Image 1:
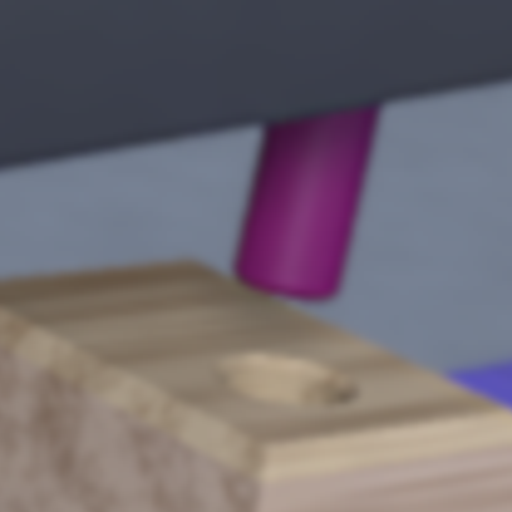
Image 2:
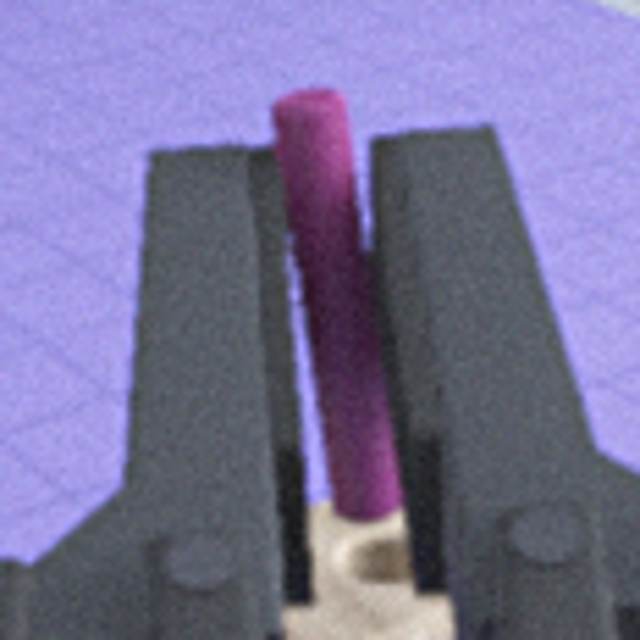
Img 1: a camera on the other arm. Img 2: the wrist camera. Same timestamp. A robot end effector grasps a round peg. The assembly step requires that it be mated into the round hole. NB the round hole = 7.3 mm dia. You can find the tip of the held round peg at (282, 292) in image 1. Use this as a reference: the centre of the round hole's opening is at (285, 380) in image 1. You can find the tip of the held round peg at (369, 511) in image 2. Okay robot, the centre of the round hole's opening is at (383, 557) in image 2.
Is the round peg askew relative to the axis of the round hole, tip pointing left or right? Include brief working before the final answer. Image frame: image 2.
Tip at (369, 511)
30 mm back along its center line: (317, 170)
If it were straight, that would be at (375, 179)
The difference has a component of 58.6 px left
At about 12.35 px/mm, that's 58.6 / 12.35 = 4.7 mm
Its top leans asin(4.7 / 30) = 9° that way, so its tip points right
Final answer: right

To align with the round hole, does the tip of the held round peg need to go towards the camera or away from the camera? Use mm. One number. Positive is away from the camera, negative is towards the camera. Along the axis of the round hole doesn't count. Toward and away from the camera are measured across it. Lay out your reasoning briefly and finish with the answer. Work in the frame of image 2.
Image 2: tip at (369, 511), round hole at (383, 557)
Image 1: tip at (282, 292), round hole at (285, 380)
Let g be the gap along the axis, d the offset away from image 2's camera, and s the offset to the right in image 2
s ≈ -1.2 mm
In image 2 it looks 3.6 mm out along the axis: 0.85 g + 0.53 d = 3.6
In image 1 it looks -0.9 mm across the axis (right is positive): 0.99 d + 0.15 s = -0.9
Solving: g = 4.7 mm, d = -0.7 mm
Final answer: 0.7

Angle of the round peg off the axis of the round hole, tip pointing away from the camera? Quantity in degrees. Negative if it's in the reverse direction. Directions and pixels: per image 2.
-5

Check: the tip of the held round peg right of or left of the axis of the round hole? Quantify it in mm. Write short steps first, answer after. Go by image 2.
Tip at (369, 511), round hole at (383, 557)
Gap along the axis ≈ 4.8 mm
Pushed straight in, it lands at (368, 561)
Its miss has a component of 14.7 px left
Scale that way ≈ 11.79 px/mm
Offset = 14.7 / 11.79 = 1.2 mm
Final answer: 1.2 mm left
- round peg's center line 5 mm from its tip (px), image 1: (302, 206)
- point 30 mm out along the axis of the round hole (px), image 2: (389, 230)
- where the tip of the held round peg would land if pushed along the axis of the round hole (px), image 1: (270, 371)
